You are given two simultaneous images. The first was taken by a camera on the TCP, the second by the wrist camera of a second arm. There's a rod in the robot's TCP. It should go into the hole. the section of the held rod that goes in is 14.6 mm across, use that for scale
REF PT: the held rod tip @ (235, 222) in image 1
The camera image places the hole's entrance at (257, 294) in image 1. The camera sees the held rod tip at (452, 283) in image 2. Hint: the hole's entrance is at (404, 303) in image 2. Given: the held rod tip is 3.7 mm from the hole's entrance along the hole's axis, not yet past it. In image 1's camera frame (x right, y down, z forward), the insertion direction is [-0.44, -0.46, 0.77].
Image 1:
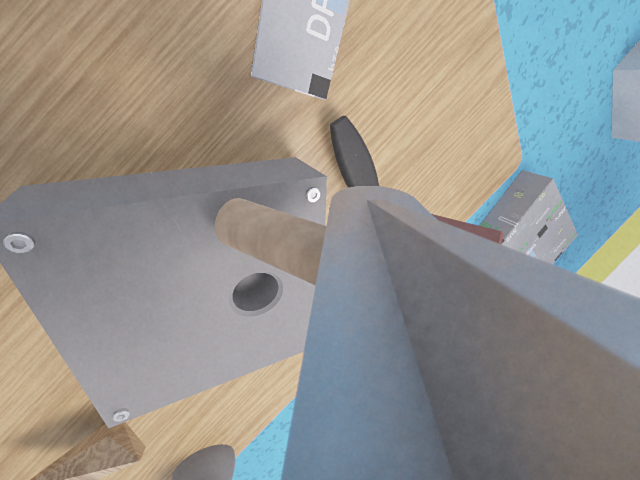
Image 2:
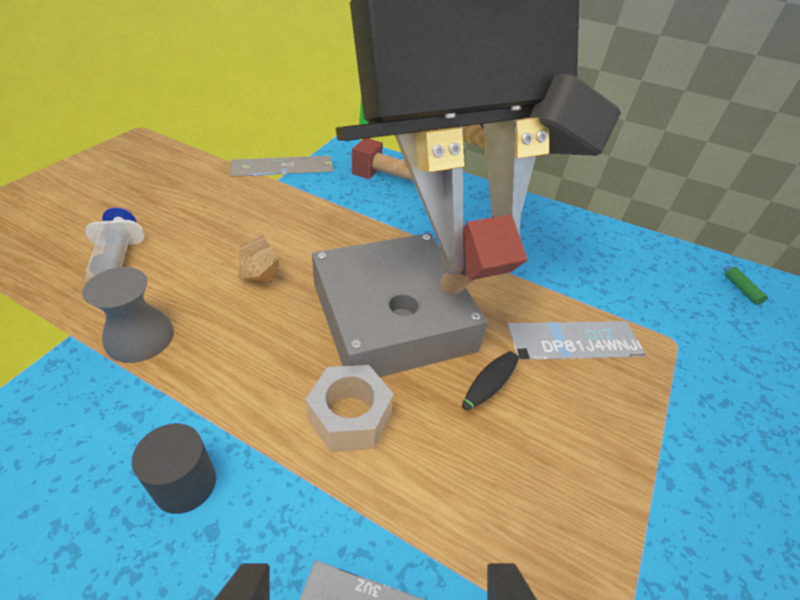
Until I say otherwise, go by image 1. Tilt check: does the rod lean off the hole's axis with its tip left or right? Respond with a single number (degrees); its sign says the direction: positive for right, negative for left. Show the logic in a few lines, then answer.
Tip at (235, 222)
30 mm back along its center line: (317, 254)
If it were straight, that would be at (264, 278)
The difference has a component of 61.1 px right
At about 4.28 px/mm, that's 61.1 / 4.28 = 14.3 mm
Its rear end leans asin(14.3 / 30) = 28° that way, so its tip points left
Answer: -28

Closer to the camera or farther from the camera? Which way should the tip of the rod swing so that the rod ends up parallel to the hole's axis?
farther

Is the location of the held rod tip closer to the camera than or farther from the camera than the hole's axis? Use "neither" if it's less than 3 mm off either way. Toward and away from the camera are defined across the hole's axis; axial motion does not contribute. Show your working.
Image 1: tip at (235, 222), hole at (257, 294)
Image 2: tip at (452, 283), hole at (404, 303)
Let g be the gap along the axis, d the offset away from image 1's camera, and s the offset to the right in image 1
s ≈ 3.7 mm
In image 1 it looks -22.3 mm out along the axis: 0.66 g + 0.75 d - 0.02 s = -22.3
In image 2 it looks 15.6 mm out along the axis: 0.7 g - 0.45 d - 0.55 s = 15.6
Solving: g = 3.9 mm, d = -33.1 mm
Answer: closer
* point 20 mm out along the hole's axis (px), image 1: (274, 332)
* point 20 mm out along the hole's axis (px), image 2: (406, 278)
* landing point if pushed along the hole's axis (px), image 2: (451, 287)
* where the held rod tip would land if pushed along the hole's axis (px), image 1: (232, 217)

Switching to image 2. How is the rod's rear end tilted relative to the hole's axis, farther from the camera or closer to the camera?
closer

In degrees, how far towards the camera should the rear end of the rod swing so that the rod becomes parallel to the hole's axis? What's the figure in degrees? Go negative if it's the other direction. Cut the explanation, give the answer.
-26
